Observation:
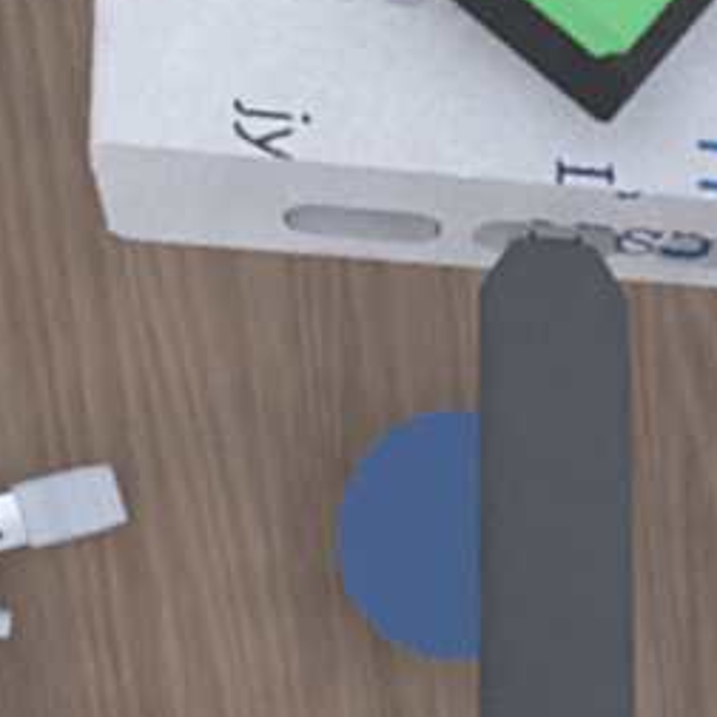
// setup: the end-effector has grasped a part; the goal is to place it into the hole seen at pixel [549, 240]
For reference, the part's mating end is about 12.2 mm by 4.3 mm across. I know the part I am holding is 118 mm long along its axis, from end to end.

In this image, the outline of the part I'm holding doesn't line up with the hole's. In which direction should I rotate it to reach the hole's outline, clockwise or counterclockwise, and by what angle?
Counterclockwise, 4°.
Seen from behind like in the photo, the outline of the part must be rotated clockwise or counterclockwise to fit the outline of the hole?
counterclockwise
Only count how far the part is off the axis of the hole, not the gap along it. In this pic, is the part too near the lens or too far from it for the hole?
Too near
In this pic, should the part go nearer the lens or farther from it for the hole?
Farther
